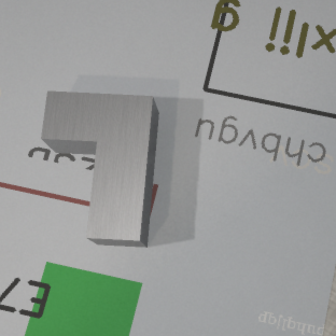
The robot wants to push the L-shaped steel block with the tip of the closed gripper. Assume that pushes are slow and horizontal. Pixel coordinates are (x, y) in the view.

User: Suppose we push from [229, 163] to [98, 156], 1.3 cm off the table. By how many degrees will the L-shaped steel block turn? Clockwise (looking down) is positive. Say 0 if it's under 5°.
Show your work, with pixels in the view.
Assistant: In the view, it goes mostly left.
The center of mass is at [112, 158].
The push's line passes through the center of mass.
Pushing left, through the center of mass, slides it with almost no turn.
Answer: 0
